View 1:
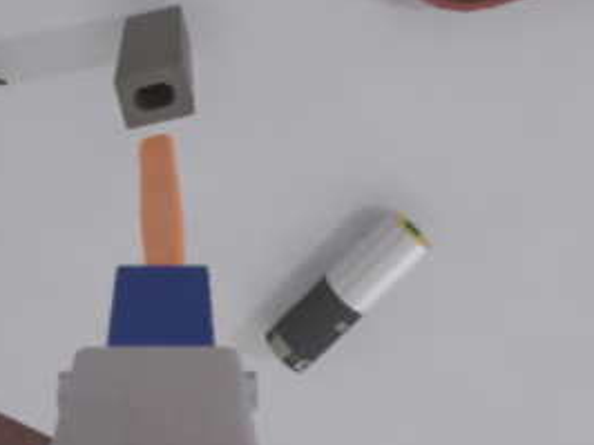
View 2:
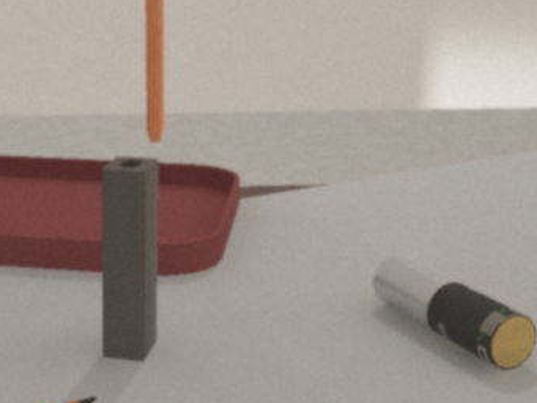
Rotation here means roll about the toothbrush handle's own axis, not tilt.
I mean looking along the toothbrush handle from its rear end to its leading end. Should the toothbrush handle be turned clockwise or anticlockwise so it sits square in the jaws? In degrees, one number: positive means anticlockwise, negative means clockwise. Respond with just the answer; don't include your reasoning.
-14
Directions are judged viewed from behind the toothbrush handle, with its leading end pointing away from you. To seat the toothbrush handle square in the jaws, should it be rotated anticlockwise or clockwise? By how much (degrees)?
Clockwise, 14°
